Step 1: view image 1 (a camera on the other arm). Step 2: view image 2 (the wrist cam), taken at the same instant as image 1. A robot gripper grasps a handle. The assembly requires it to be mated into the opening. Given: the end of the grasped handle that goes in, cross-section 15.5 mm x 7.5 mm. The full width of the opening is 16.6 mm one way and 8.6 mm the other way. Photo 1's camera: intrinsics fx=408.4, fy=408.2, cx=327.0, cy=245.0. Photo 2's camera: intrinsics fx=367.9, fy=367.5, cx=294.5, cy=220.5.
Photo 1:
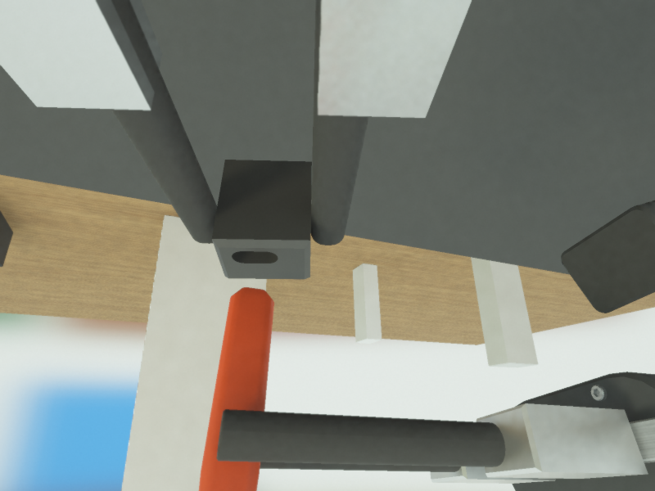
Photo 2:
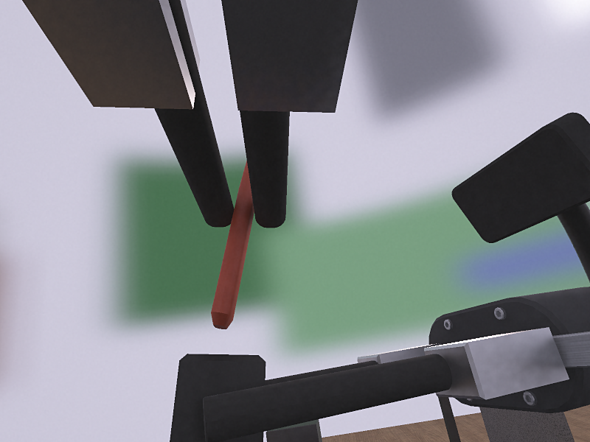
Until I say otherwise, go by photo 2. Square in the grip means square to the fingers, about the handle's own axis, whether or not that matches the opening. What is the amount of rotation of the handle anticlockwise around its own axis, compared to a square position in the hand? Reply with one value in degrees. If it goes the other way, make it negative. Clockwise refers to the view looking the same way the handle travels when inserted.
0
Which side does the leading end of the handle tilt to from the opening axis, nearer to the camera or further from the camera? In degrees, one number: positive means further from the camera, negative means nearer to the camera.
-1
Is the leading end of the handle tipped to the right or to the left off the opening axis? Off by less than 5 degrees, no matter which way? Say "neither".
left
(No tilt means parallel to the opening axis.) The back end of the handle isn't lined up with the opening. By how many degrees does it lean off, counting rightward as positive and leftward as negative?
+7°
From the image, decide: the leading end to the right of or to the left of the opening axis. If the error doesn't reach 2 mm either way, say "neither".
left
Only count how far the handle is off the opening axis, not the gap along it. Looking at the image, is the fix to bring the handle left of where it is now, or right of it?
The fix is to bring it right.
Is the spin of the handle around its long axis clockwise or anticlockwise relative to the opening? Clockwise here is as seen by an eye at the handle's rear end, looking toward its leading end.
clockwise
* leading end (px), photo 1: (253, 291)
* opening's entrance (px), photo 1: (255, 257)
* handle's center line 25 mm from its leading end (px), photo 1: (245, 357)
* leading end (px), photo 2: (220, 327)
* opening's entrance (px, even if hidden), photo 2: (233, 357)
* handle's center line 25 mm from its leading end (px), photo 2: (233, 265)
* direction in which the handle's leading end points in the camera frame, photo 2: [-0.13, 0.89, -0.43]
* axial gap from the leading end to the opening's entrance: 10.9 mm
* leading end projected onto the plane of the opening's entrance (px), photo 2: (217, 357)
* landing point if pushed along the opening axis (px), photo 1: (256, 265)
